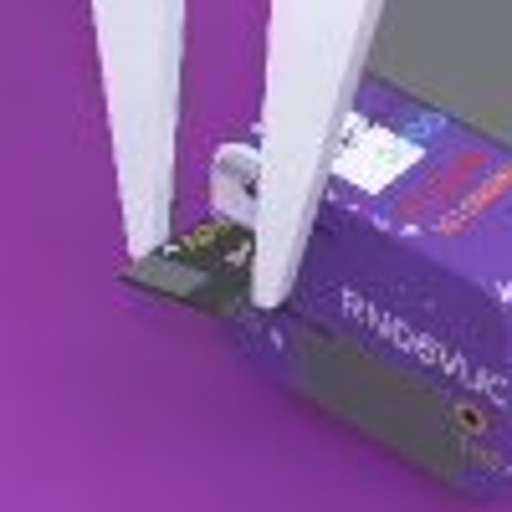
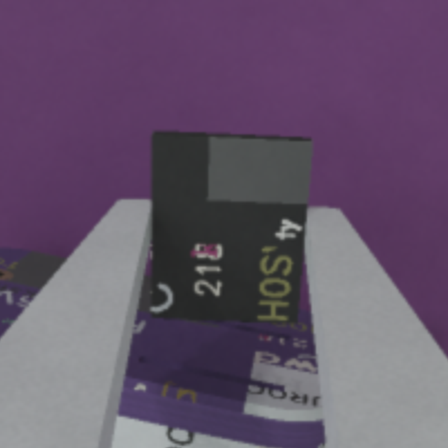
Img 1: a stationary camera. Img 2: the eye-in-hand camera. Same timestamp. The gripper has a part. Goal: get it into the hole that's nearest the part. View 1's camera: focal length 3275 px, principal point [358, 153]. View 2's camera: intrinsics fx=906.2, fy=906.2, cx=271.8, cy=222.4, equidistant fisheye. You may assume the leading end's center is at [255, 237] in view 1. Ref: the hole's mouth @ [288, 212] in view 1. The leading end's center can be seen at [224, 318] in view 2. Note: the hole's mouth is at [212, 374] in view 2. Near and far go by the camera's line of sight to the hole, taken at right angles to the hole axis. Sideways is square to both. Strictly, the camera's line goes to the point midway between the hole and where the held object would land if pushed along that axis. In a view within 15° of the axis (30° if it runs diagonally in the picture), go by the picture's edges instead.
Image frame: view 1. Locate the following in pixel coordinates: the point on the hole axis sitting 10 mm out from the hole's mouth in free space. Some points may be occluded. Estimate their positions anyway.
[256, 237]

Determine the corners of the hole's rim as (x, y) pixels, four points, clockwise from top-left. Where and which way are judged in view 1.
[242, 180], [335, 233], [334, 243], [242, 191]

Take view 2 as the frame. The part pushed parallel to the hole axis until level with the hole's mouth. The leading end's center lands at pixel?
[213, 374]

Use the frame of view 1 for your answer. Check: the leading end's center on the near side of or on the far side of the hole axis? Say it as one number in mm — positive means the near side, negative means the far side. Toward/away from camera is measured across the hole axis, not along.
-0.3

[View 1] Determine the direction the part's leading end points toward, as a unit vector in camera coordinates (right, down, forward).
[0.51, -0.33, 0.79]

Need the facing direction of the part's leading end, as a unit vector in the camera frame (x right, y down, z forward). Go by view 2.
[-0.06, 0.90, 0.44]

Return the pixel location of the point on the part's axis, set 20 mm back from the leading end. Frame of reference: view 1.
[202, 272]

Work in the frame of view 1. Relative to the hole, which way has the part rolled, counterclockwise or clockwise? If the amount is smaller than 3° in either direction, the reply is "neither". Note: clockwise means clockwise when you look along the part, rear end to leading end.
counterclockwise

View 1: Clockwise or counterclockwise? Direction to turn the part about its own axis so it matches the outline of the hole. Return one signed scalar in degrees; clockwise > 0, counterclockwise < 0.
+6

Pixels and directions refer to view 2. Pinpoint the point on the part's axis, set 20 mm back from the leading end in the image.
[229, 208]

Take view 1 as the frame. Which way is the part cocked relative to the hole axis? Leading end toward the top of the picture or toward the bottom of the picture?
down

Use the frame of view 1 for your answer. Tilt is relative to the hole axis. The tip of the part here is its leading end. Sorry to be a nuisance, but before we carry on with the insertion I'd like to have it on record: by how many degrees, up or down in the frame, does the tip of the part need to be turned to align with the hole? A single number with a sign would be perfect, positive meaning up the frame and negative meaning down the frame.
+3°

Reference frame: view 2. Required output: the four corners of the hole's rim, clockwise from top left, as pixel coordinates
[141, 355], [285, 385], [284, 392], [138, 361]

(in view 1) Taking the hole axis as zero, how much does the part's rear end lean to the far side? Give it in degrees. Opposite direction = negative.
-16

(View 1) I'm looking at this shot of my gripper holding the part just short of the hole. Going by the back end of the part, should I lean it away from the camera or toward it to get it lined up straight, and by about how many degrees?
Away from the camera, 16°

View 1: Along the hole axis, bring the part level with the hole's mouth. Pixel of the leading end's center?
[287, 212]

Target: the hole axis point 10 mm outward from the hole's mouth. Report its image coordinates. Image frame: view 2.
[222, 318]

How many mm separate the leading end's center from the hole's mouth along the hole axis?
10.0 mm
